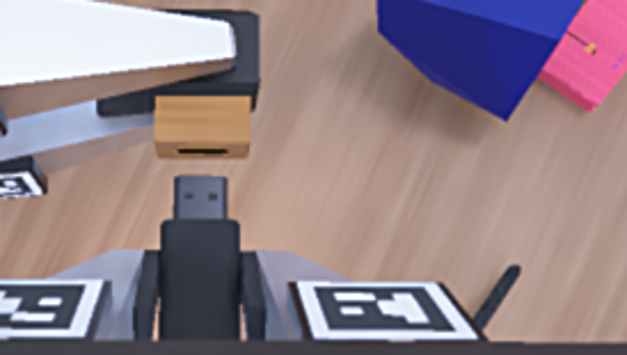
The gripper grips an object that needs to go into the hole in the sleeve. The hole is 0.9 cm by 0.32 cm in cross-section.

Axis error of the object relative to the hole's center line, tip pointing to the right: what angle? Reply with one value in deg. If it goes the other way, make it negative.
0.0

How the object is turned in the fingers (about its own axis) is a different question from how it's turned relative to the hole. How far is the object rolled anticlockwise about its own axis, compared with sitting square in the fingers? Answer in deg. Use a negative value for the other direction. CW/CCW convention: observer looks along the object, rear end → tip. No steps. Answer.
+0.7

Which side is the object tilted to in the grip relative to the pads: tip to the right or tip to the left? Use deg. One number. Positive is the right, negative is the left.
0.0

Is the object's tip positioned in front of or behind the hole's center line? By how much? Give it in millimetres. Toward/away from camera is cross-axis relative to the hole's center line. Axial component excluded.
in front, 13 mm

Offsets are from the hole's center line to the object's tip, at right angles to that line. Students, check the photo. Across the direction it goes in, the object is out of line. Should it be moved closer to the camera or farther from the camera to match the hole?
Farther

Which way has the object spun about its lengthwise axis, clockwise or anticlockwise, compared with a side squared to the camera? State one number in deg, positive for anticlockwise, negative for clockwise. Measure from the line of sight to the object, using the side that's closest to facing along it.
+0.7
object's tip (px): [200, 177]
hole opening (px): [202, 151]
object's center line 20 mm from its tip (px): [199, 307]
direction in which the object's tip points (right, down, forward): [0.00, -0.97, 0.23]
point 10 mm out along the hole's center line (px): [202, 208]
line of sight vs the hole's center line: 72.5 degrees
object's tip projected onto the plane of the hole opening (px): [201, 125]
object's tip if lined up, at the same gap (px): [202, 198]
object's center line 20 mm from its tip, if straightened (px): [199, 307]
